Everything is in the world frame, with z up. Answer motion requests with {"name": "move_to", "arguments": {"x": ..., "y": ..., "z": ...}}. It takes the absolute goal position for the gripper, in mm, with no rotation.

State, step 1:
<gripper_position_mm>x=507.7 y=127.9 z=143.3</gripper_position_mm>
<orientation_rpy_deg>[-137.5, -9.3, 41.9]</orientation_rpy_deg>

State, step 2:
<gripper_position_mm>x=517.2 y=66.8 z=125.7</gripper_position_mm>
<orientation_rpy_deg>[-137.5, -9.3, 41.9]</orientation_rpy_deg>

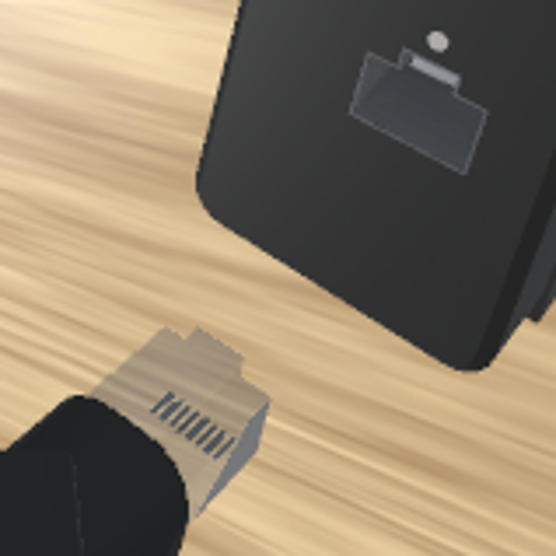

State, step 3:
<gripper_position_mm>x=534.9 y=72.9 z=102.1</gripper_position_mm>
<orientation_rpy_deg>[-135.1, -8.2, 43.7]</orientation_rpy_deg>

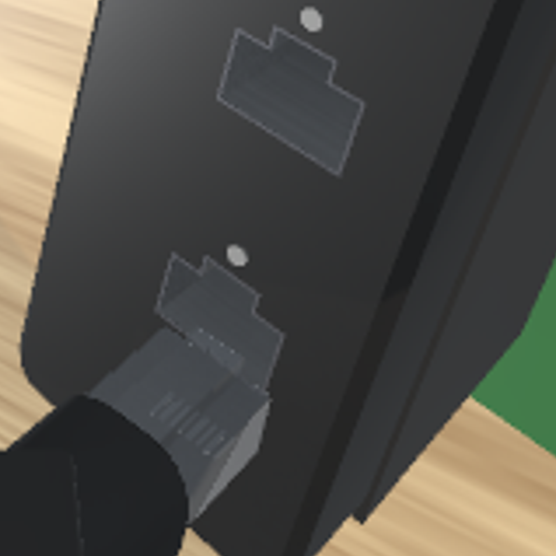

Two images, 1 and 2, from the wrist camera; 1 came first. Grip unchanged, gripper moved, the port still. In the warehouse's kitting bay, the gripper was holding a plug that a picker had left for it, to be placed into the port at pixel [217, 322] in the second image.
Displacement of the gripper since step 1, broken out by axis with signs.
x=27.2 y=-55.0 z=-41.2
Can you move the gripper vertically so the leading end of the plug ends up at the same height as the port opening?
{"name": "move_to", "arguments": {"x": 534.9, "y": 72.9, "z": 99.7}}
